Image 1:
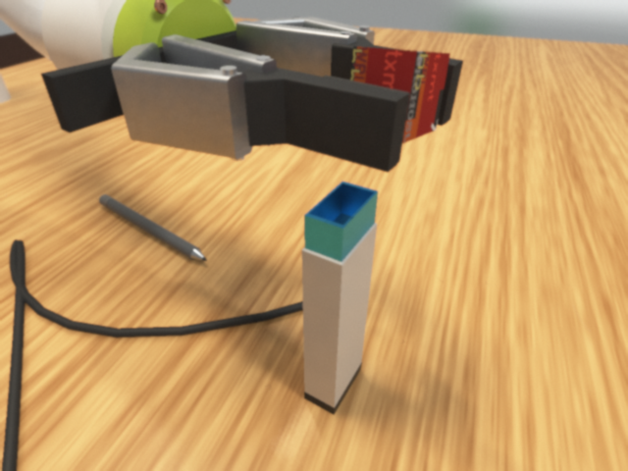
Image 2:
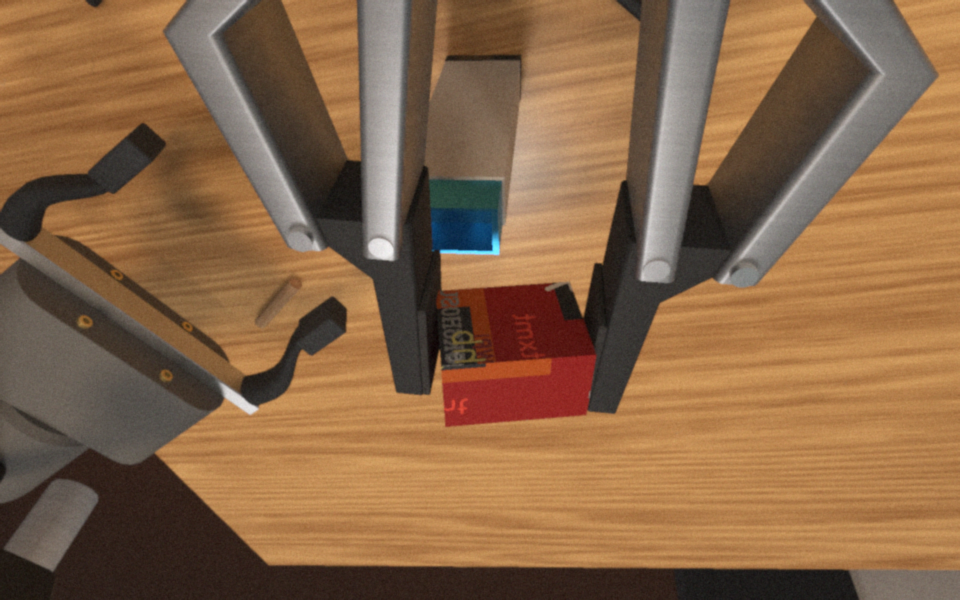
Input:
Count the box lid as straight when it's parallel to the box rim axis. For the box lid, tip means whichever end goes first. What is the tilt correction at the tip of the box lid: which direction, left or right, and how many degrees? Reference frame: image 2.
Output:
Right, 11°
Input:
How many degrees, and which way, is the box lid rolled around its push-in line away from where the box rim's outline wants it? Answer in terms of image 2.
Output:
2° clockwise.
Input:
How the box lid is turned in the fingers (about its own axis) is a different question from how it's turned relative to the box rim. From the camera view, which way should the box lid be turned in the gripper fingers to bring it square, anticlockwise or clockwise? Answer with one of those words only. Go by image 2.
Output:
clockwise
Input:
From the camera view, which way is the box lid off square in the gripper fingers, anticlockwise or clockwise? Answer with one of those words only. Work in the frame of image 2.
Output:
anticlockwise
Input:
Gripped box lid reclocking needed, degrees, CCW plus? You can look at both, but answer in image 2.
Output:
-2°
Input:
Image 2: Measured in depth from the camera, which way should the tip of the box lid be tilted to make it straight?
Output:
Toward the camera
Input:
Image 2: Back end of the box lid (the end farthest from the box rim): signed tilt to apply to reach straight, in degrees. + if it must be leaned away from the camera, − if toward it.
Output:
5°
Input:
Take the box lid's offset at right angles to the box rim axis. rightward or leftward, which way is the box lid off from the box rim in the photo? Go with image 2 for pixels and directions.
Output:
rightward
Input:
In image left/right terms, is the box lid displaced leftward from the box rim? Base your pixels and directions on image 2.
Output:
No
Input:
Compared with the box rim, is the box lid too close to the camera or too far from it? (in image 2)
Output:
Too far
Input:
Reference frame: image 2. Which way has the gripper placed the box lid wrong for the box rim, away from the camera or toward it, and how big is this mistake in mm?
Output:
Away from the camera, 6.4 mm.
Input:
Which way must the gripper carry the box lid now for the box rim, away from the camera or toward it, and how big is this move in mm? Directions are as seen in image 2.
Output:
Toward the camera, 6.4 mm.
